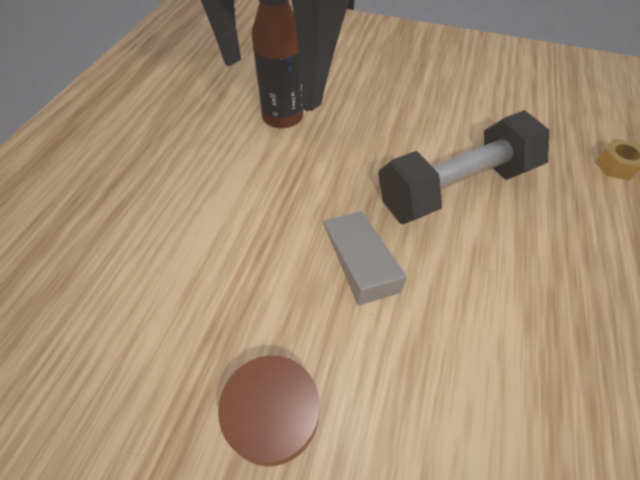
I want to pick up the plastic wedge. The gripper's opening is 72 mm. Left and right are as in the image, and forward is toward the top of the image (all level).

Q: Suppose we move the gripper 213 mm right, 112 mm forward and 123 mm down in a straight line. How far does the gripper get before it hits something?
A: About 228 mm
